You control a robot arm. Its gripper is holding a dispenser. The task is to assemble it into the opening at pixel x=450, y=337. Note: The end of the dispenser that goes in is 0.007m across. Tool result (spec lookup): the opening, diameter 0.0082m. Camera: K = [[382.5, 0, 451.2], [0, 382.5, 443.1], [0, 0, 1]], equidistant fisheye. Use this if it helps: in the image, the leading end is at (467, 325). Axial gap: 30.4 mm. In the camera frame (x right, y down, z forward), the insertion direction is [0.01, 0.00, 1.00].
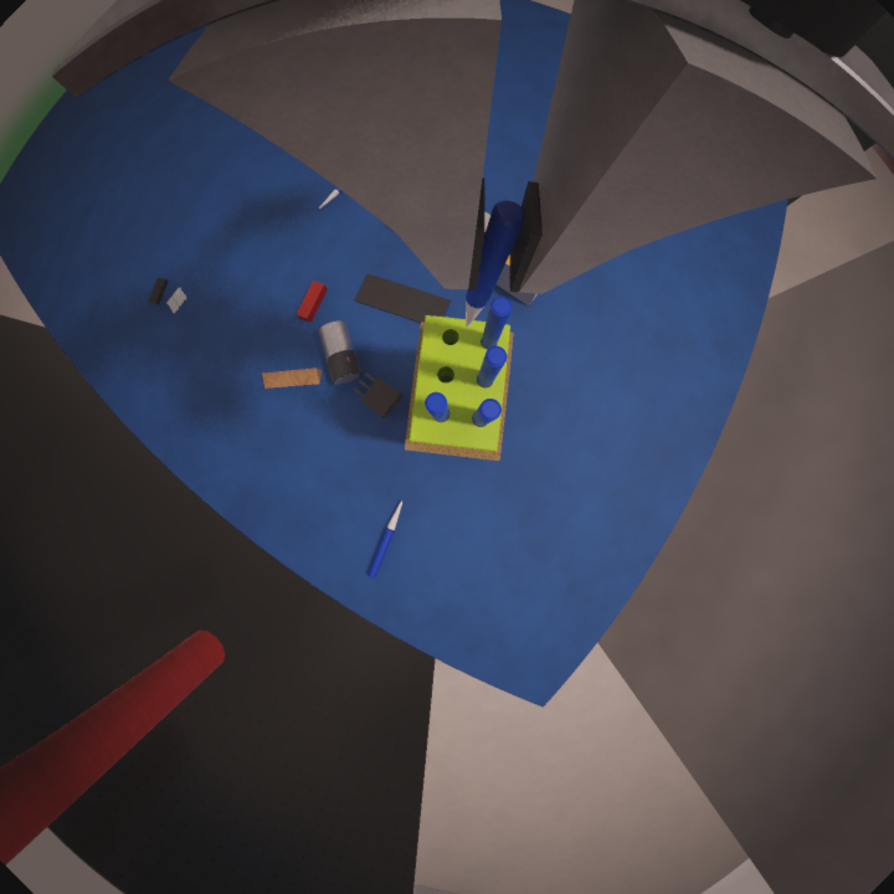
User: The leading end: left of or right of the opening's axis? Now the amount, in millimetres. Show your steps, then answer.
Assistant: Leading end at (467, 325), opening at (450, 337)
Gap along the axis ≈ 30.4 mm
Pushed straight in, it lands at (465, 344)
Its miss has a component of 14.8 px right
Scale that way ≈ 2.09 px/mm
Offset = 14.8 / 2.09 = 7.1 mm
Answer: Right, 7.1 mm

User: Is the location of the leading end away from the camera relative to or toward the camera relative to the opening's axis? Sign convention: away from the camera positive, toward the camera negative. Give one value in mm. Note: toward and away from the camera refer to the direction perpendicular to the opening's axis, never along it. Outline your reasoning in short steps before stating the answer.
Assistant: Leading end at (467, 325), opening at (450, 337)
Gap along the axis ≈ 30.4 mm
Pushed straight in, it lands at (465, 344)
Its miss has a component of 6.9 px toward the camera
Scale that way ≈ 1.99 px/mm
Offset = 6.9 / 1.99 = 3.5 mm
Answer: -3.5

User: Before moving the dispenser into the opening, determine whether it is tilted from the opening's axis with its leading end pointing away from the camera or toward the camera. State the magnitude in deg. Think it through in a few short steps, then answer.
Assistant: If it were straight, the dispenser would be seen about 18° from end-on
It's seen about 22° from end-on
Its tail end leans 22 - 18 = 4° away from the camera, so its leading end points toward the camera
Answer: Toward, 4°

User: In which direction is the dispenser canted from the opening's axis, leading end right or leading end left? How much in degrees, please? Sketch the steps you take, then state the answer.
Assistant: Leading end at (467, 325)
50 mm back along its center line: (489, 265)
If it were straight, that would be at (472, 272)
The difference has a component of 17.0 px right
At about 3.6 px/mm, that's 17.0 / 3.6 = 4.7 mm
Its tail end leans asin(4.7 / 50) = 5° that way, so its leading end points left
Answer: Left, 5°

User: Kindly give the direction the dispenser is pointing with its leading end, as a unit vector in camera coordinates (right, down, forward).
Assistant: [-0.09, 0.05, 0.99]

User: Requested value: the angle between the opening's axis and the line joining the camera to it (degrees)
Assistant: 16°

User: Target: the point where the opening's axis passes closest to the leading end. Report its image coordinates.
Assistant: (449, 317)
